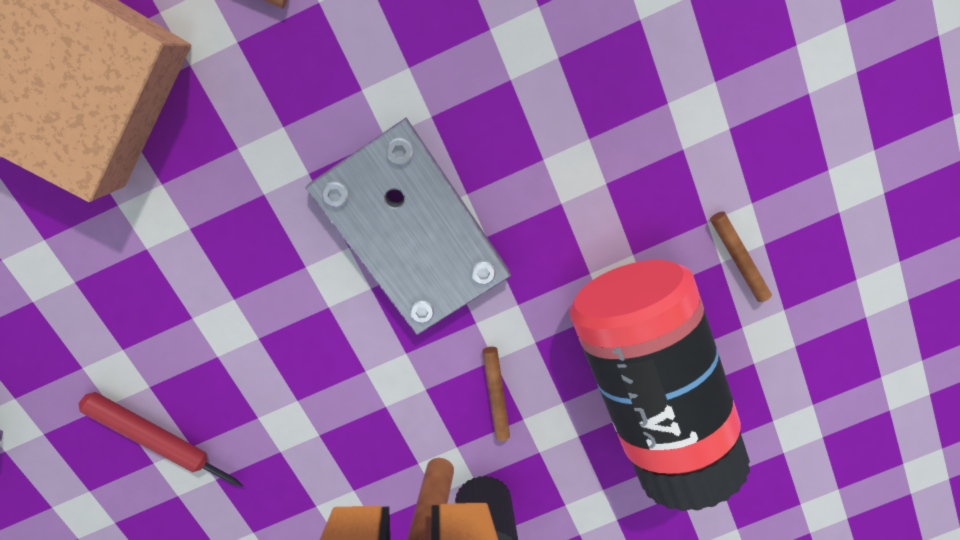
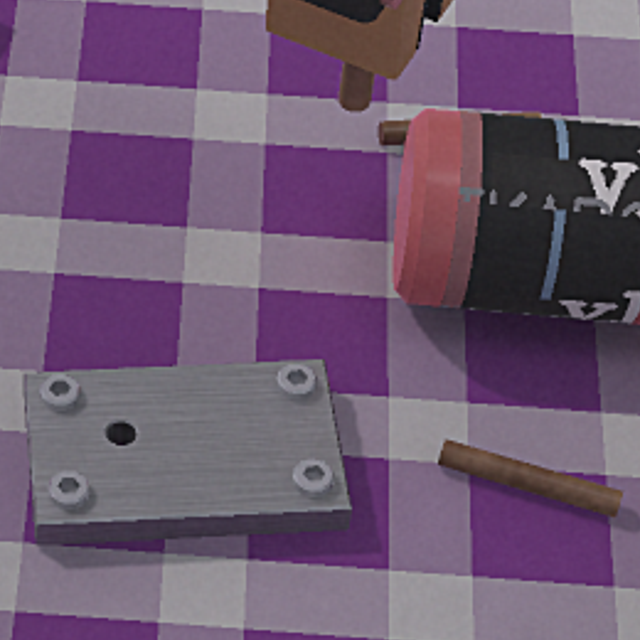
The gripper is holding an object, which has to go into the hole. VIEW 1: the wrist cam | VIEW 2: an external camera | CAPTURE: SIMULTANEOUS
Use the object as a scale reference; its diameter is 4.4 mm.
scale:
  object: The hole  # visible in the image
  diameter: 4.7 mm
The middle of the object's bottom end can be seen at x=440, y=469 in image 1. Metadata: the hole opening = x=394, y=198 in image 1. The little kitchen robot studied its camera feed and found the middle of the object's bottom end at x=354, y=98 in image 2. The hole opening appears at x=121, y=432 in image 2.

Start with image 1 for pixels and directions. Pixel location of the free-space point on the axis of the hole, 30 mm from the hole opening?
x=385, y=229
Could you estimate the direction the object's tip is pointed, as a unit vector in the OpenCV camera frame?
[0.10, -0.37, 0.92]
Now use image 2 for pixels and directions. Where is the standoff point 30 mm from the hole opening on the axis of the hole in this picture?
x=128, y=306
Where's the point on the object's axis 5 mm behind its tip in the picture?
x=358, y=75
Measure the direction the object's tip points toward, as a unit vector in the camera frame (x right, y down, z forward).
[0.00, 0.48, 0.88]
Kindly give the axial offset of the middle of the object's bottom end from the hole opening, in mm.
76
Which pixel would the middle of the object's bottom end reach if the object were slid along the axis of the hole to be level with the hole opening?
x=301, y=450
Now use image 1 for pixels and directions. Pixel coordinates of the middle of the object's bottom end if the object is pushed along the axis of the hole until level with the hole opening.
x=439, y=295
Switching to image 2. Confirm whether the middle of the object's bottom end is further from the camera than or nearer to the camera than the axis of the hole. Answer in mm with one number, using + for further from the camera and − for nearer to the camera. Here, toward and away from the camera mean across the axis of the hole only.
0
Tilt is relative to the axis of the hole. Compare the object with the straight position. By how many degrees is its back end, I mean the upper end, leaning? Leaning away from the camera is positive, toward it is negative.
-9.9°
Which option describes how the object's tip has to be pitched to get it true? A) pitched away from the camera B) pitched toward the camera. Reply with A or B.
B
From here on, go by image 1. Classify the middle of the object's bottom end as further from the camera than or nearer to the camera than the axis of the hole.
further
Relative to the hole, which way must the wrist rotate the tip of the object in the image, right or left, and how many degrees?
Left, 9.0 degrees
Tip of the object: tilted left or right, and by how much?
Right by 9.0°
